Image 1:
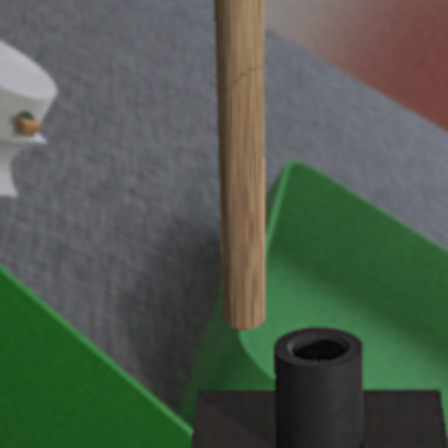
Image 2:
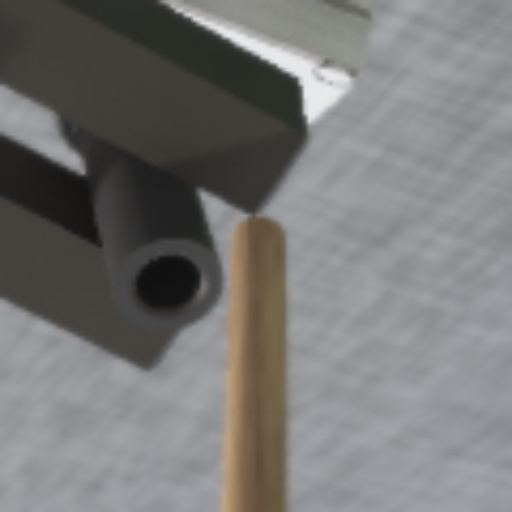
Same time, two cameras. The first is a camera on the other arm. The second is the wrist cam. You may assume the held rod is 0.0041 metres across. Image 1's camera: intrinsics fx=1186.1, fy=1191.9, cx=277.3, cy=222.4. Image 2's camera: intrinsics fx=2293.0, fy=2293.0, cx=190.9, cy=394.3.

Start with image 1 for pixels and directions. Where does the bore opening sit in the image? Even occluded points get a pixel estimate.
[318, 346]
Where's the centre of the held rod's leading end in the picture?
[244, 319]
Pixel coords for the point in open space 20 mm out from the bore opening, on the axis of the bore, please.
[316, 144]
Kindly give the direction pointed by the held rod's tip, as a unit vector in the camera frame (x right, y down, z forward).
[0.00, 0.85, 0.53]
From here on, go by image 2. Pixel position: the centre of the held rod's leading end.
[259, 238]
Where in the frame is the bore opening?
[169, 285]
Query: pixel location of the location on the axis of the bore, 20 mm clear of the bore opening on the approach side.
[212, 445]
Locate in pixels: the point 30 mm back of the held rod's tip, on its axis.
[256, 460]
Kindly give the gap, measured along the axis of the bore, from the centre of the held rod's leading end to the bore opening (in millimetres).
1.3 mm
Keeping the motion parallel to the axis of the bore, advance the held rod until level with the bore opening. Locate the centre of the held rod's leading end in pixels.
[256, 229]
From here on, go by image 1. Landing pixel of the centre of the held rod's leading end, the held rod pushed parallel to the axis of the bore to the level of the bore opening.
[244, 331]
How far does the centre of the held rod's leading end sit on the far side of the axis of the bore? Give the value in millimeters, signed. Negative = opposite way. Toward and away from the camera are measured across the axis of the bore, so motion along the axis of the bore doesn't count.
3.7
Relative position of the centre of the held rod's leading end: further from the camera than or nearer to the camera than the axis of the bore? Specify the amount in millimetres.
further, 3.7 mm
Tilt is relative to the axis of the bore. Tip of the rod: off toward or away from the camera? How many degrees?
Away, 12°
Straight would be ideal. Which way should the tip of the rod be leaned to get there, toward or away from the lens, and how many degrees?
Toward the lens, 12°
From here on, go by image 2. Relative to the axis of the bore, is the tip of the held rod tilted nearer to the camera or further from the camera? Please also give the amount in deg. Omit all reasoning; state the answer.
further, 7°
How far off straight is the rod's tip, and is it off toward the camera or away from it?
7°, away from the camera
